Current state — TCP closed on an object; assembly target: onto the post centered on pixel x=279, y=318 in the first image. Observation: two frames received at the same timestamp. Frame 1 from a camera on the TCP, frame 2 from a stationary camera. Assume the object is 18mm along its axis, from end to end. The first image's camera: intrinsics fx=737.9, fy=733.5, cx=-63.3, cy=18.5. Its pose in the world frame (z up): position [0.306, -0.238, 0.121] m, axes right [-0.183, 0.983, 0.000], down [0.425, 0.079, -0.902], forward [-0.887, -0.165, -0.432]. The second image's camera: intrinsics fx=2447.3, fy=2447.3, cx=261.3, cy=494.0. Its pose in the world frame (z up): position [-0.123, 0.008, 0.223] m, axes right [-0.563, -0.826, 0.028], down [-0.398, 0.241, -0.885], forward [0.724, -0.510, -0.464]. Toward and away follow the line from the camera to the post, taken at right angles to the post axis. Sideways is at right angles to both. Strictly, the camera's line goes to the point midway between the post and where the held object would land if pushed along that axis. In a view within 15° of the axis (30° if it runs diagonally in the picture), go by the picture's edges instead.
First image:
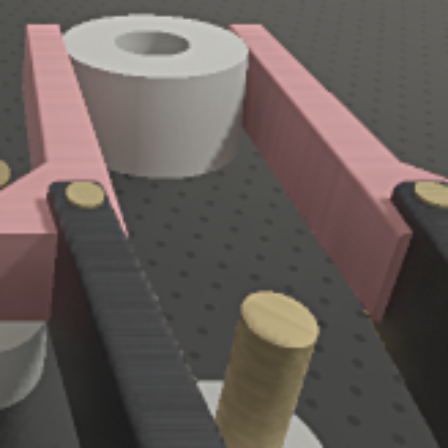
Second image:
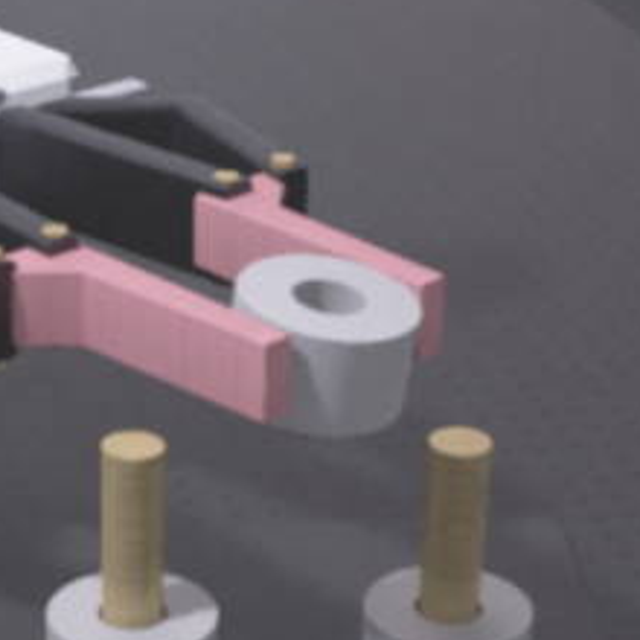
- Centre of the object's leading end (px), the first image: (147, 135)
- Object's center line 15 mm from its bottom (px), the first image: (150, 60)
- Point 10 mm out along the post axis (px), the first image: (292, 272)
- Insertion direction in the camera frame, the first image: [0.00, 0.90, 0.43]
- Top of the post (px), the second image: (133, 445)
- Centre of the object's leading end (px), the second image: (311, 391)
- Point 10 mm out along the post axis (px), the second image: (133, 394)
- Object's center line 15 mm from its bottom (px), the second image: (325, 314)
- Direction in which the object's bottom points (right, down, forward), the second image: [-0.15, 0.85, 0.51]
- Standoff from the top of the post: 15.9 mm
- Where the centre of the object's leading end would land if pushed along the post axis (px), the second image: (308, 472)
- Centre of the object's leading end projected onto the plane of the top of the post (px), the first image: (137, 202)
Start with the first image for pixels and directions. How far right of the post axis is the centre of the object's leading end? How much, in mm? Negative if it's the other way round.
-26.4
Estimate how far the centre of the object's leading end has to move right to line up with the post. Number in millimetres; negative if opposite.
26.4
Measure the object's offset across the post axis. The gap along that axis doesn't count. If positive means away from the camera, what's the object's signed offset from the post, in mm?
+19.1 mm
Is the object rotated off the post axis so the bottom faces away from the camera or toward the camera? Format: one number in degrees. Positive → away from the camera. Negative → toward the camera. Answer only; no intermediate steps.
-5
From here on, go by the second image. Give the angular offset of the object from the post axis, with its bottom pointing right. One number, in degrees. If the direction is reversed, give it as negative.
-7
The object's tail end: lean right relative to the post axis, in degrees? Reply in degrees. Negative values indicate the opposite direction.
7
